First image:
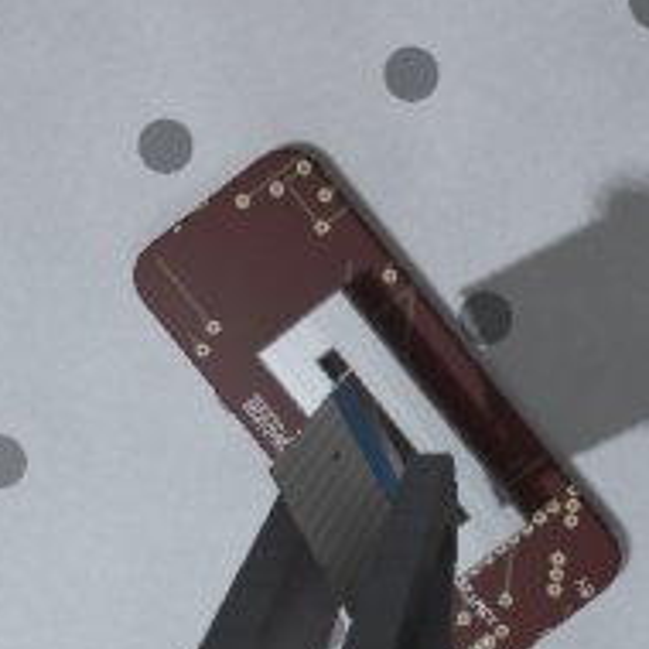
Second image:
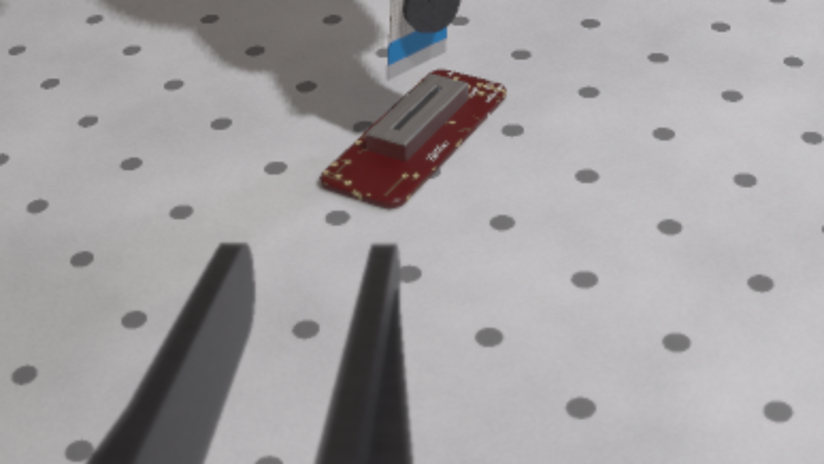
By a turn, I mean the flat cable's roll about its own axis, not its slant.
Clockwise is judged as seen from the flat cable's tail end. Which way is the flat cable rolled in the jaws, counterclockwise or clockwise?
counterclockwise

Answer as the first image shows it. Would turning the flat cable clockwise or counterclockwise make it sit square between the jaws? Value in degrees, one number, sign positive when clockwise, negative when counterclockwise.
26
